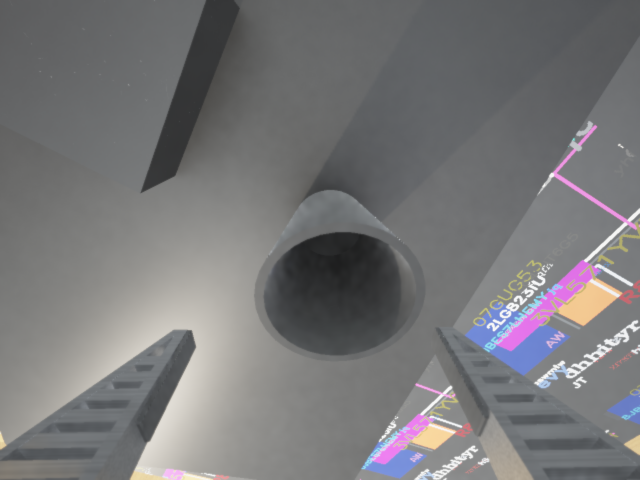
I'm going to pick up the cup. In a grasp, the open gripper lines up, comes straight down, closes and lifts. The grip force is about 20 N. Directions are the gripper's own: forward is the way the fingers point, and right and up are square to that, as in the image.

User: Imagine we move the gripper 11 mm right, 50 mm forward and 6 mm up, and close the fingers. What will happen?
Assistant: It's held firmly, and lifts cleanly.

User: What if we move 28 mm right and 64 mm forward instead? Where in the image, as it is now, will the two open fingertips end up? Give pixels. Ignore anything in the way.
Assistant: [289, 251] and [437, 251]

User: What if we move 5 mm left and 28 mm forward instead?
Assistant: [207, 291] and [397, 289]

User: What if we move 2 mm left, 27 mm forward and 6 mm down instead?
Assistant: [216, 302] and [402, 300]

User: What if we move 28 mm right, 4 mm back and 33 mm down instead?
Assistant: [278, 408] and [490, 404]

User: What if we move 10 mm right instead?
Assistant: [223, 337] and [459, 335]

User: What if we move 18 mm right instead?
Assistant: [246, 337] and [482, 335]

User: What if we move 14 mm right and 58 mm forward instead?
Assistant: [261, 257] and [415, 256]
